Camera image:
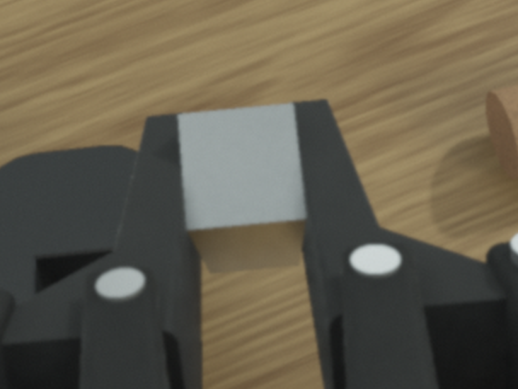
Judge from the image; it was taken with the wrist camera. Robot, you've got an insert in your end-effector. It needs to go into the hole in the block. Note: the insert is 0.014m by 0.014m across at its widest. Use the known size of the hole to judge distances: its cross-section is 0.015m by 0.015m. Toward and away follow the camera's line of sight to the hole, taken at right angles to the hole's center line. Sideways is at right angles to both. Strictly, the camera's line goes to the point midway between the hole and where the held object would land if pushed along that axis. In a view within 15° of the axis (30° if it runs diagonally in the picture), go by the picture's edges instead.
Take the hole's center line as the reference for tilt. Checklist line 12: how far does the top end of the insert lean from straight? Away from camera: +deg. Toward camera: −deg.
-15°
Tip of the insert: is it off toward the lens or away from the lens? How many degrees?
Away from the lens, 15°
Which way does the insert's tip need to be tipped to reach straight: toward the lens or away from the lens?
Toward the lens, by 15°.
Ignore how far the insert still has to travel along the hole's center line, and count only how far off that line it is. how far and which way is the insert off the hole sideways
30 mm right
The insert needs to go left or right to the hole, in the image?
Left
